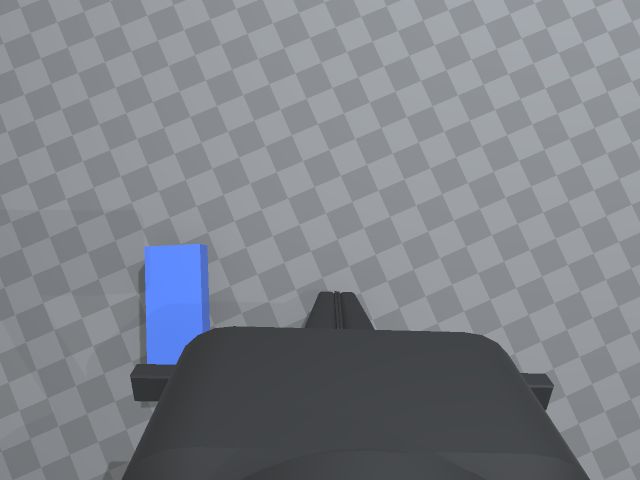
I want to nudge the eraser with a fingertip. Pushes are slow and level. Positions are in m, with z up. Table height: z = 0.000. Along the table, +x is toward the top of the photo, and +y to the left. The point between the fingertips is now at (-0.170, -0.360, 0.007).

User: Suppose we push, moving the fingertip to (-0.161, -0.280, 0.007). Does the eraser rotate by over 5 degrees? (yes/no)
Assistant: yes

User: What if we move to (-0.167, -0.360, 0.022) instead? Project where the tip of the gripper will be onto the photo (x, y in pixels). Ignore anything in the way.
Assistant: (338, 298)
